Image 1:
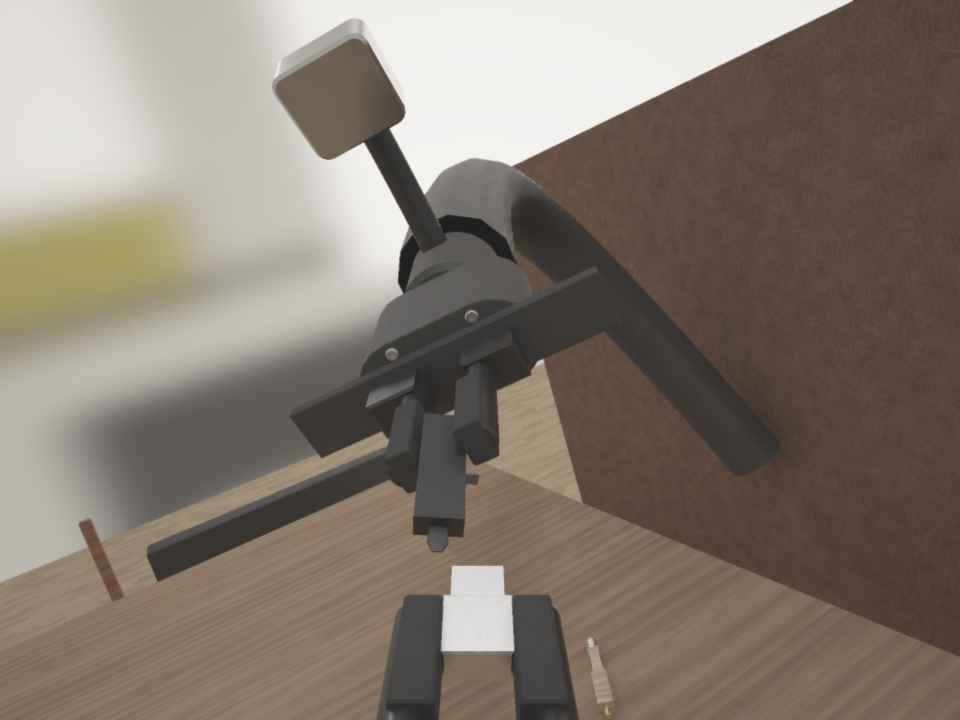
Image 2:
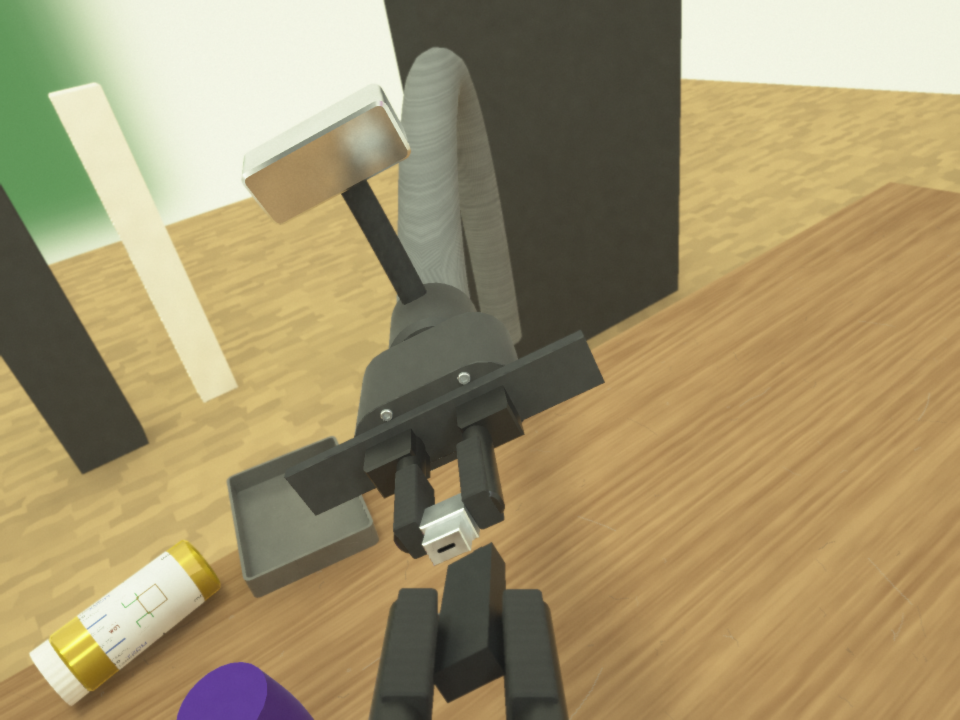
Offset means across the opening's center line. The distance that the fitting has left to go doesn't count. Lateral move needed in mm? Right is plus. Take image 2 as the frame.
-9.1 mm
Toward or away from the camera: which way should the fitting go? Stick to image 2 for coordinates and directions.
Away from the camera
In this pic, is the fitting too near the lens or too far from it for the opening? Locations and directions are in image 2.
Too near
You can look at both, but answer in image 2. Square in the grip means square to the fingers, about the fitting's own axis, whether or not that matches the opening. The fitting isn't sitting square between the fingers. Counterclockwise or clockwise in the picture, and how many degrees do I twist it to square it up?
Clockwise, 32°
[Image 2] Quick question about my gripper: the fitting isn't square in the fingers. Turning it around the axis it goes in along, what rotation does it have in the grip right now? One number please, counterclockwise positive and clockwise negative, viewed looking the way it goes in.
32°
